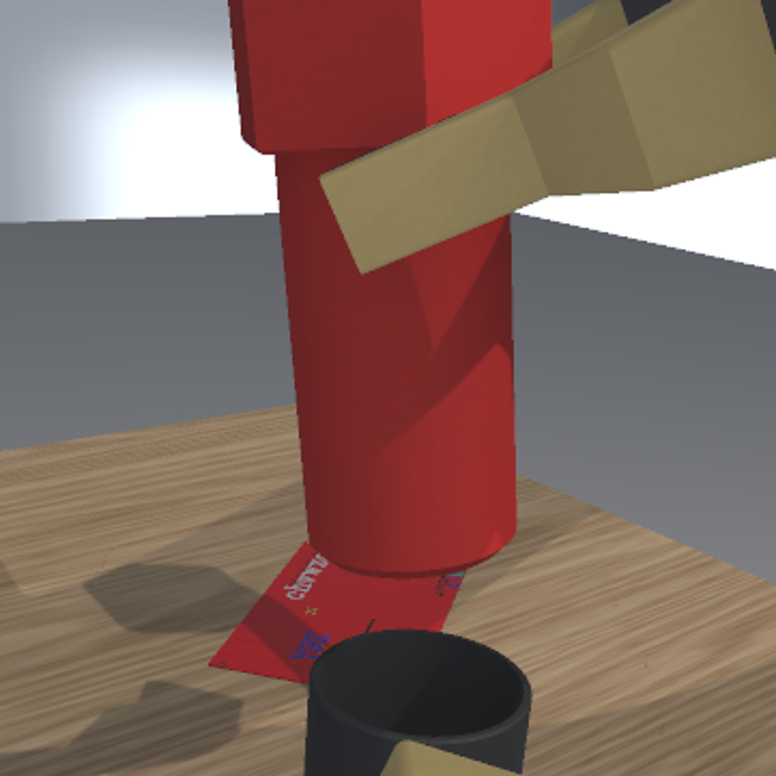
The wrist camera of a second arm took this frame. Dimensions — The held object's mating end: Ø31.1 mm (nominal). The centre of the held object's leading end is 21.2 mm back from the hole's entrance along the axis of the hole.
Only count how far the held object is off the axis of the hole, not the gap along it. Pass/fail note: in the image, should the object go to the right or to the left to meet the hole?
To the right
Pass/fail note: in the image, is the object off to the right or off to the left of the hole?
Off to the left
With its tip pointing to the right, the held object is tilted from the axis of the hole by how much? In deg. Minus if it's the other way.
+8
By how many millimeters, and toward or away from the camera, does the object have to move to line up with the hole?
4.0 mm toward the camera.
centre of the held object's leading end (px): (413, 540)
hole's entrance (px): (421, 680)
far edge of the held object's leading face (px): (416, 507)
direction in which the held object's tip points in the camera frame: [0.05, 0.93, 0.37]
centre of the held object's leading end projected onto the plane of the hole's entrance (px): (401, 665)
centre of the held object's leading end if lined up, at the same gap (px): (433, 553)
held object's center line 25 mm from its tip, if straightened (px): (427, 379)
